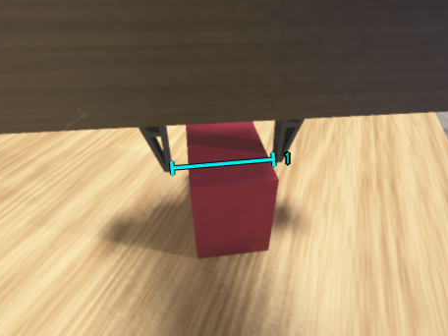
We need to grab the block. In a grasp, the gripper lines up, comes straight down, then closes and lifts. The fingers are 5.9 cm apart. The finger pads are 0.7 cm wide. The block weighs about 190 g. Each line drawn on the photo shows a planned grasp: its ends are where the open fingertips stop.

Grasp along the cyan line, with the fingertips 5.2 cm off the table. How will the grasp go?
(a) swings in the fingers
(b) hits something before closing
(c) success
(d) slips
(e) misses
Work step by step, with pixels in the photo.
Open fingertips: [172, 168] and [273, 159]
Way in: clear.
The fingers overlap it by 0.6 cm from their tips.
Width at the pads: 4.4 cm
Once gripped, the pads press on it head-on.
Weight: about 190 g
Center of mass: [224, 177], 1.5 cm horizontally from the middle of where it's gripped
The pads can hold that.
Answer: c
